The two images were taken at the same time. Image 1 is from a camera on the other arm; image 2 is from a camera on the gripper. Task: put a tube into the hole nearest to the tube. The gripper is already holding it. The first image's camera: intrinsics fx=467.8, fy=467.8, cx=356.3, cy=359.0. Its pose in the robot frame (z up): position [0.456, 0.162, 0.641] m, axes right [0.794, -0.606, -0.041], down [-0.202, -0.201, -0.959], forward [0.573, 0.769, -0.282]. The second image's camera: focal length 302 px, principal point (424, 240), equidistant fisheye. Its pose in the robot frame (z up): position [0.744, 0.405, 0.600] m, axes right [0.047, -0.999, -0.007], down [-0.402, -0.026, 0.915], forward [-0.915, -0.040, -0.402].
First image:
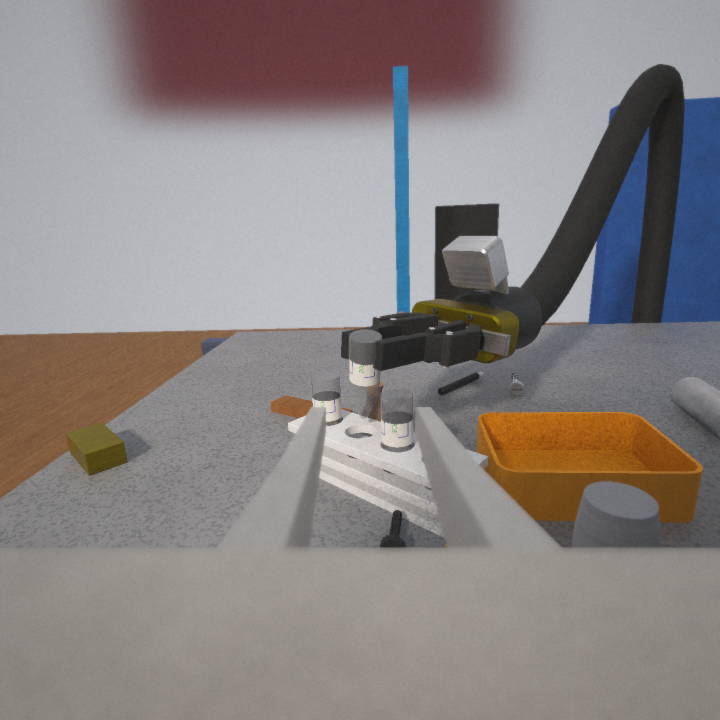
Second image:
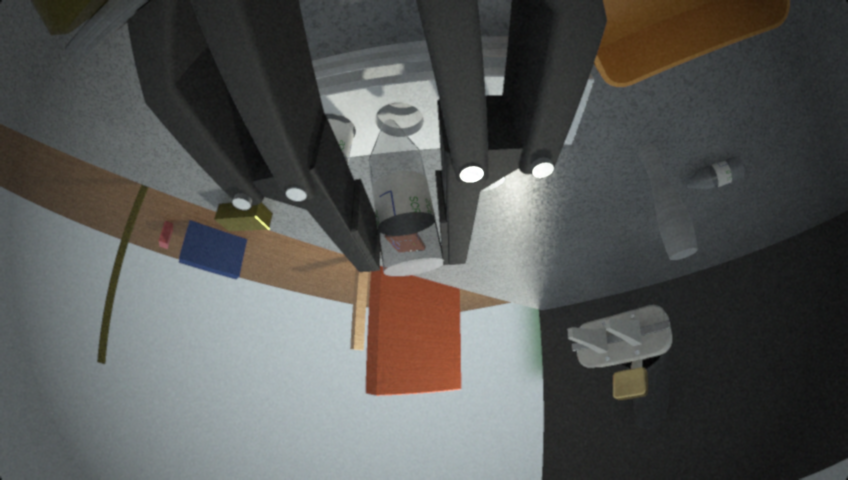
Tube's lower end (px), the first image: (363, 416)
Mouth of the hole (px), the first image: (360, 431)
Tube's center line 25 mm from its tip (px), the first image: (364, 387)
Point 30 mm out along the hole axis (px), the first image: (358, 392)
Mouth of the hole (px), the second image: (399, 120)
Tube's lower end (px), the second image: (389, 123)
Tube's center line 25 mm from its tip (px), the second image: (396, 169)
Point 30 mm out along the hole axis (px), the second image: (395, 170)
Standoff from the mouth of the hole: 8.3 mm
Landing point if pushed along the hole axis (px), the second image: (390, 110)
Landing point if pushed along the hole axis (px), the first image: (363, 427)
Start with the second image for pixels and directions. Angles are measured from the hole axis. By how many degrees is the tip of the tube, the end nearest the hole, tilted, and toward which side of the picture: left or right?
12° to the left
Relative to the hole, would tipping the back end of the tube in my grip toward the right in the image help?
No
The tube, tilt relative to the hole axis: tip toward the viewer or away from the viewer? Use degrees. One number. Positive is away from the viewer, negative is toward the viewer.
-3
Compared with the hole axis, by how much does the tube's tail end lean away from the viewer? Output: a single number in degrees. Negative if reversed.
3
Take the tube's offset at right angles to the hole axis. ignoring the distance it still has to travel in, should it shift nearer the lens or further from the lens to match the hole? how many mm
further from the lens, 5.9 mm
